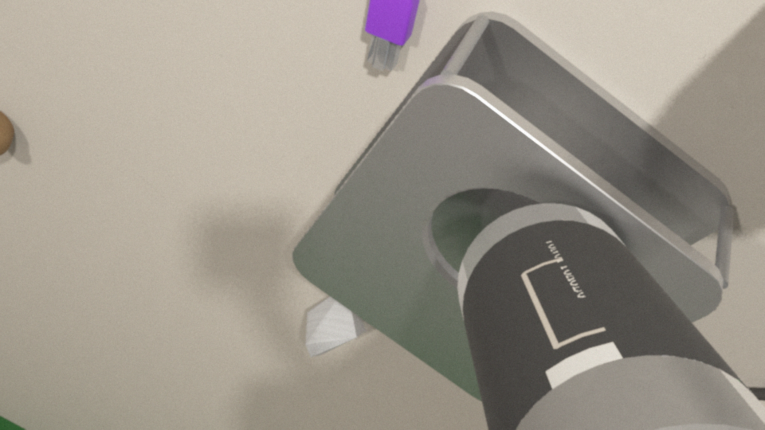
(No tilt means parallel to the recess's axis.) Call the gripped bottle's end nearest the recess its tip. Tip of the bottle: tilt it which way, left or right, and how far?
18° to the right

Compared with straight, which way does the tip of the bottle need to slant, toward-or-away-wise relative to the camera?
Toward the camera

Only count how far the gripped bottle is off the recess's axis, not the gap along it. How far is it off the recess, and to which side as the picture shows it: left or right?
17 mm to the right

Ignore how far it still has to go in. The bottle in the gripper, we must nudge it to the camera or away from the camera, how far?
Away from the camera, 14 mm.
